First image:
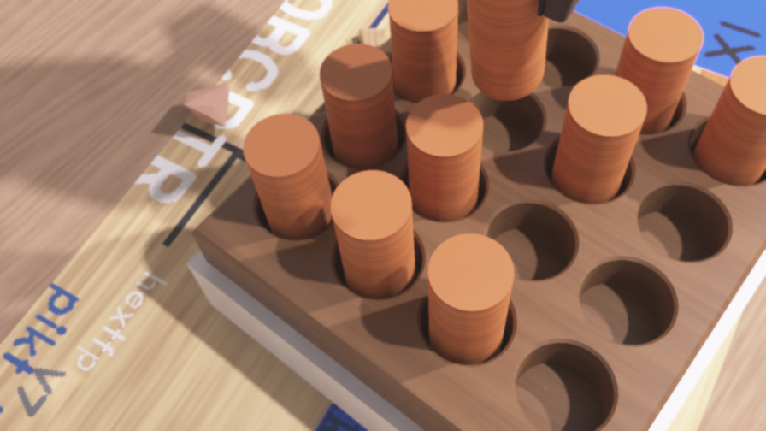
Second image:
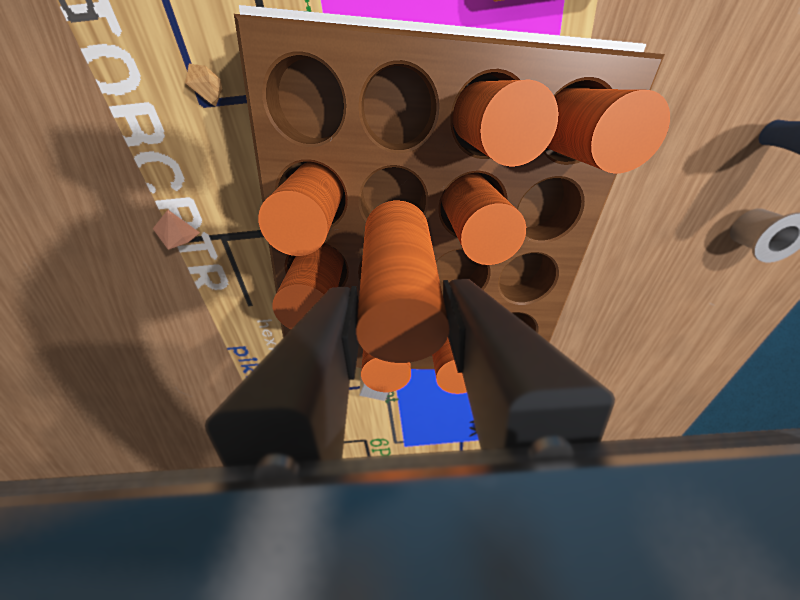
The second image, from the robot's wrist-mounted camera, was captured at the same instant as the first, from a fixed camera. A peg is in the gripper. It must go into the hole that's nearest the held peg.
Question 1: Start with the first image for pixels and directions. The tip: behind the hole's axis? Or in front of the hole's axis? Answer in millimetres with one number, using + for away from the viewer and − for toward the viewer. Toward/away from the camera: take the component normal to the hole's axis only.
-2.3
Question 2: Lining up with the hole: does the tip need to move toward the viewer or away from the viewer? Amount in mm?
2.3 mm away
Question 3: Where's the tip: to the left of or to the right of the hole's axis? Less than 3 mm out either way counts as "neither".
neither
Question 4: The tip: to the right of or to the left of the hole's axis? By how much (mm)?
0.5 mm left
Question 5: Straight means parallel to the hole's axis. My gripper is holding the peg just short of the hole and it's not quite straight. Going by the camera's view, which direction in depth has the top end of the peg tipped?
Toward the camera
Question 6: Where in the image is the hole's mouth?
[503, 116]
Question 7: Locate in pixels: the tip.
[507, 69]
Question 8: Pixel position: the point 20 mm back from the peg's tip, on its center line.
[507, 33]
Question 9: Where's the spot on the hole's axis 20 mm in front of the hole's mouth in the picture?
[507, 81]
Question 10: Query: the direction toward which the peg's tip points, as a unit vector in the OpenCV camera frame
[0.14, 0.39, 0.91]
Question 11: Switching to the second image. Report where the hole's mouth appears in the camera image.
[393, 202]
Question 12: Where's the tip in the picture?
[396, 230]
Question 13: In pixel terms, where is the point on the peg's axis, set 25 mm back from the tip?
[398, 268]
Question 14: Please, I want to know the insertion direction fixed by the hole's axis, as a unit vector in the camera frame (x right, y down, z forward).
[-0.04, -0.54, 0.84]
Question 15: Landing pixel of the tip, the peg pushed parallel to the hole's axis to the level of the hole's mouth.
[394, 207]
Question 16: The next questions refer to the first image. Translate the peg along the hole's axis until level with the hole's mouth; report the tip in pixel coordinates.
[501, 121]
